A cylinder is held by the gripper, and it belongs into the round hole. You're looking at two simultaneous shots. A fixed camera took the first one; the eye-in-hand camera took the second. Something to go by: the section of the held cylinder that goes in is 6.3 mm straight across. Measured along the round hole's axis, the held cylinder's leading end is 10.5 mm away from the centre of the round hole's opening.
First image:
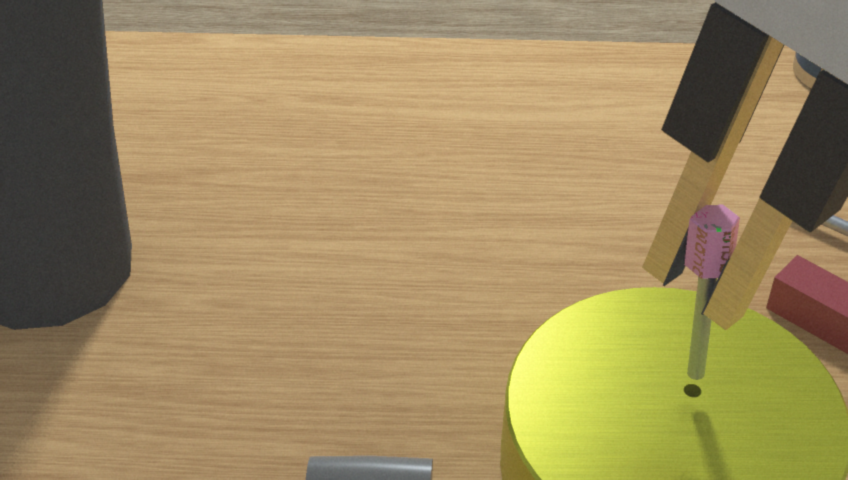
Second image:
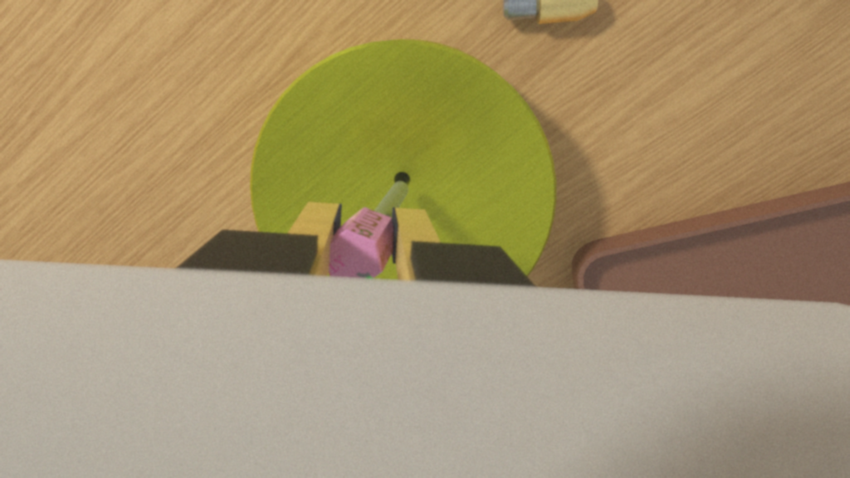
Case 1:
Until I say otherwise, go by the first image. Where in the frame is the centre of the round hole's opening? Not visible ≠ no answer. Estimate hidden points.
(692, 390)
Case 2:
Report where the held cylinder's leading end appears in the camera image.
(695, 373)
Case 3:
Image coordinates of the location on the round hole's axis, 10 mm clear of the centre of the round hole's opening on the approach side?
(696, 372)
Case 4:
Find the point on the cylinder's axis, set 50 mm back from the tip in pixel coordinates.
(708, 268)
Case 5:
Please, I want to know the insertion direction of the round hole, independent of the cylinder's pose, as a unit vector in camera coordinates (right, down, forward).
[-0.02, 0.73, 0.68]
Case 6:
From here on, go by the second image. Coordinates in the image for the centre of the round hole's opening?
(402, 179)
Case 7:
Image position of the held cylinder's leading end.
(400, 189)
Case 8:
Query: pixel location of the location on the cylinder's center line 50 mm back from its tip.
(371, 231)
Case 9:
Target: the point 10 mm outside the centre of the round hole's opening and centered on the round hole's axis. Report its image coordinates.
(400, 186)
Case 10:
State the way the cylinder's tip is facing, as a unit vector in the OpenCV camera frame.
[0.13, -0.33, 0.93]
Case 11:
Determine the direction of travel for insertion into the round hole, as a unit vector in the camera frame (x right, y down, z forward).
[0.04, -0.36, 0.93]
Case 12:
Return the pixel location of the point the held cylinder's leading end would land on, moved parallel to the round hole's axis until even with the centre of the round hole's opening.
(402, 182)
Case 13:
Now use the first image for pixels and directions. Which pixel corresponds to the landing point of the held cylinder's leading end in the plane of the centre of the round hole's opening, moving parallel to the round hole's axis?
(691, 392)
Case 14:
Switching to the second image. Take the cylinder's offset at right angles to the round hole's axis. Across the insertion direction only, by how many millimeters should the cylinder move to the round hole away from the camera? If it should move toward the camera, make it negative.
-0.9 mm
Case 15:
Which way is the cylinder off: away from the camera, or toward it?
away
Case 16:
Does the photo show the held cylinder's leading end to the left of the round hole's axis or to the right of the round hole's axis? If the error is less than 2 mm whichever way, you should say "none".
none
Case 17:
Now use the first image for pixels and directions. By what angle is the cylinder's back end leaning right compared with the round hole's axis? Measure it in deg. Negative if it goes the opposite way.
-4
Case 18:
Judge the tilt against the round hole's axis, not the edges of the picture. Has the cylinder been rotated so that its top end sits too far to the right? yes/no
no
